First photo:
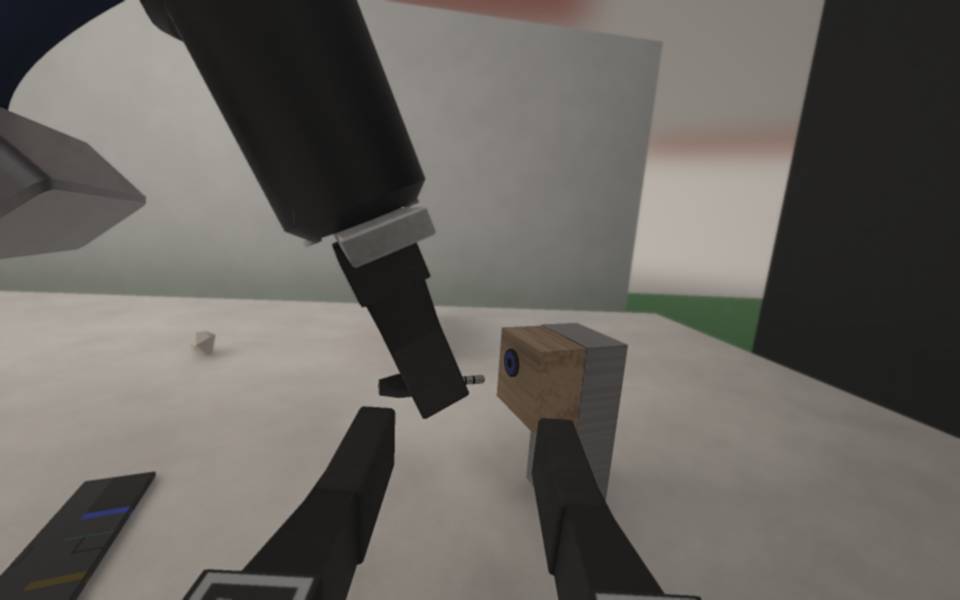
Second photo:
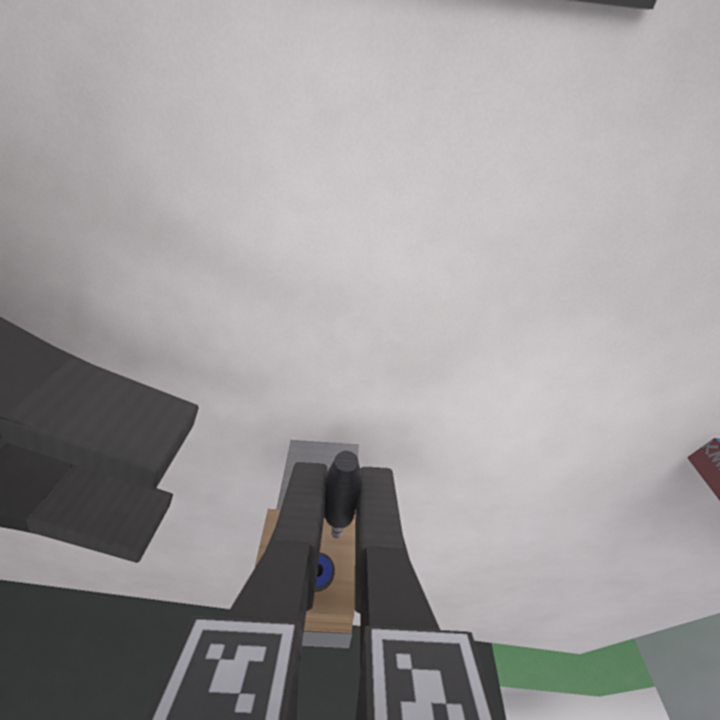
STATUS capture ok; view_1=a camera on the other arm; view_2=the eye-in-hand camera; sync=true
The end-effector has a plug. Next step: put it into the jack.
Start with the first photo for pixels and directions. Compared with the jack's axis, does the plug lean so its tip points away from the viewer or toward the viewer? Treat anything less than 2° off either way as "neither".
neither

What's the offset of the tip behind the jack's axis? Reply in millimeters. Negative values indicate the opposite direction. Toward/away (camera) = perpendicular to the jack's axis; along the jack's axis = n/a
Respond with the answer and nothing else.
8.1

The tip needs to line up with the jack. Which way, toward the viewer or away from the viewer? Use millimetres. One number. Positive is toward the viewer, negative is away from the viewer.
8.1

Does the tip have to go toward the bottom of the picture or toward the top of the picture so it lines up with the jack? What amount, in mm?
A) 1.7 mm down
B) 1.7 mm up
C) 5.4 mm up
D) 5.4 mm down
C

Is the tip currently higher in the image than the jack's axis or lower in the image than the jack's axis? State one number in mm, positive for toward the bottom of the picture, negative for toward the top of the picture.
5.4
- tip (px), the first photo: (483, 379)
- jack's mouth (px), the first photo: (509, 362)
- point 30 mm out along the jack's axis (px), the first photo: (436, 369)
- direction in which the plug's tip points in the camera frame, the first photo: [0.93, 0.00, 0.36]
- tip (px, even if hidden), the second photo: (336, 533)
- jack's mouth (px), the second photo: (317, 570)
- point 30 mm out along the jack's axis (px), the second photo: (316, 527)
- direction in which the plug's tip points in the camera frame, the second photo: [-0.10, 0.75, 0.66]
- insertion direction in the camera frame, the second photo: [-0.07, 0.75, 0.66]
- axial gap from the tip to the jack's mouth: 8.5 mm
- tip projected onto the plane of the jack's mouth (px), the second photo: (335, 544)
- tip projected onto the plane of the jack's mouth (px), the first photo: (502, 377)

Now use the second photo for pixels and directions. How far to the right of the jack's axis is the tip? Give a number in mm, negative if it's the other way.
5.7

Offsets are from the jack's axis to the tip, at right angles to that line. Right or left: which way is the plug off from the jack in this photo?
It's off to the right.
